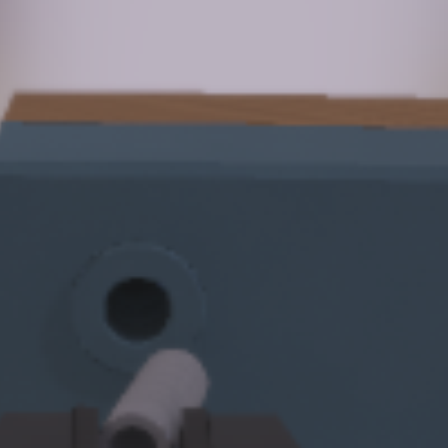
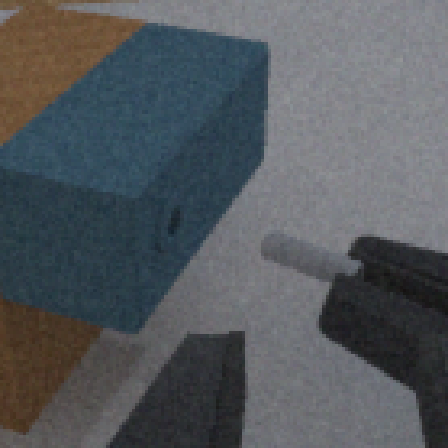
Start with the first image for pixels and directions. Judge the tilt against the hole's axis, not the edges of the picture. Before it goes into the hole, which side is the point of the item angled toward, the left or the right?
It's angled toward the right.

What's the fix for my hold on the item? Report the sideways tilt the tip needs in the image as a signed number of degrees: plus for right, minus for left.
-12°

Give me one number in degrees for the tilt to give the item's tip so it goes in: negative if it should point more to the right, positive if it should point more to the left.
+12°

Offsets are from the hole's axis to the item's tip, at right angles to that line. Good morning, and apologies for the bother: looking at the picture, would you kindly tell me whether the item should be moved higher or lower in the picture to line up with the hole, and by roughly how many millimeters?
Higher, by 1.9 mm

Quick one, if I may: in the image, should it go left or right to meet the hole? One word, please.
left
